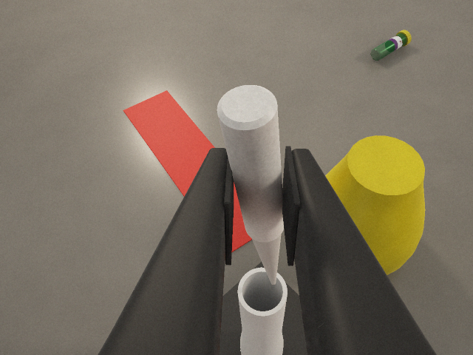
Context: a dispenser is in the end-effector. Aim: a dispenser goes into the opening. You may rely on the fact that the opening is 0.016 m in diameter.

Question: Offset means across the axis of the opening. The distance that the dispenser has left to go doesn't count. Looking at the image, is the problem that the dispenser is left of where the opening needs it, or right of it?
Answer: It's right of it.

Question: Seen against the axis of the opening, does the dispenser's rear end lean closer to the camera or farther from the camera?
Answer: closer

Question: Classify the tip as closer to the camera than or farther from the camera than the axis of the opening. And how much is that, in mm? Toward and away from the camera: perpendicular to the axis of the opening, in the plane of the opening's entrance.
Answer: 1 mm farther

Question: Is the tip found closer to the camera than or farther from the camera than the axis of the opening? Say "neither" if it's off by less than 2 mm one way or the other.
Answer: neither

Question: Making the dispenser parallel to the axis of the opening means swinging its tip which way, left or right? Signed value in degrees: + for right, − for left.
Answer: -4

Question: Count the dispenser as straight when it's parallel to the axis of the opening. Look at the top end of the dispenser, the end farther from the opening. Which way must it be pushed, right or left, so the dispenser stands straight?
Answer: Right

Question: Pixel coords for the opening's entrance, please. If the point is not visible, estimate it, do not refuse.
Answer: [262, 290]

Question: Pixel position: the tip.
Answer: [273, 282]

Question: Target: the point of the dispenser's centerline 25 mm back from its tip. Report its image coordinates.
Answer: [269, 257]

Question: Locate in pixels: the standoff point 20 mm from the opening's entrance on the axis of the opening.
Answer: [262, 270]

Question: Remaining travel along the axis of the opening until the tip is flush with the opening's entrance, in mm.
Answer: 6 mm

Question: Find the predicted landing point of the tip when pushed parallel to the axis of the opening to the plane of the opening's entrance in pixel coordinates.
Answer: [272, 288]
